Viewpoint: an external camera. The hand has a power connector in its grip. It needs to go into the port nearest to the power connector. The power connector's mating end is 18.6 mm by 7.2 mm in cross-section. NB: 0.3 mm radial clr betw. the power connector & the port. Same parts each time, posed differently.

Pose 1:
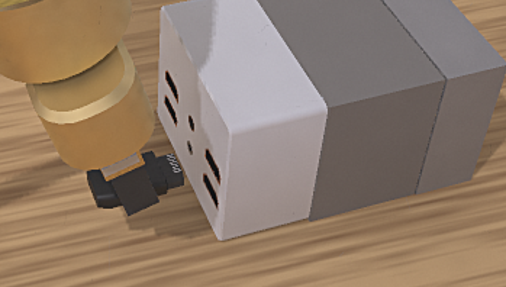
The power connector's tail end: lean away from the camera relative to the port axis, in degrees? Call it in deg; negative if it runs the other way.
1
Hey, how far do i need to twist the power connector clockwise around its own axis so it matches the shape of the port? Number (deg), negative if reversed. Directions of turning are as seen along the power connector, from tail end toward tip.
1
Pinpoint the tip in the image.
(178,167)
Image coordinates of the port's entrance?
(212,164)
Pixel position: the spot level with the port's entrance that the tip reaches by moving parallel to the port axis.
(213,158)
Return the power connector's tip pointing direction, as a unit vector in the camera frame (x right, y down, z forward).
[0.96, -0.21, 0.20]
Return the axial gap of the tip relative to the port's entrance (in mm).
18.9 mm

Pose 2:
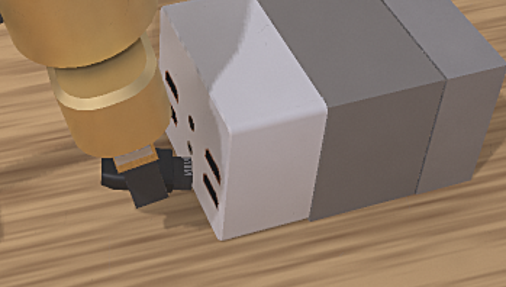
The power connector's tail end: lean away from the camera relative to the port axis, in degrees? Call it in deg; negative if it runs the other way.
8
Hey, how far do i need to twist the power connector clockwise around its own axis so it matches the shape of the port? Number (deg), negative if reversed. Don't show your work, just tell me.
2
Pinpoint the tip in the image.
(191,172)
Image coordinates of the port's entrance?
(212,164)
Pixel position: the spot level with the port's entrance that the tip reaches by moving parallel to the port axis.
(216,165)
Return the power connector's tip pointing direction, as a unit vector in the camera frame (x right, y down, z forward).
[1.00, 0.07, 0.03]
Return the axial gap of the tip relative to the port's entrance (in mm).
13.2 mm
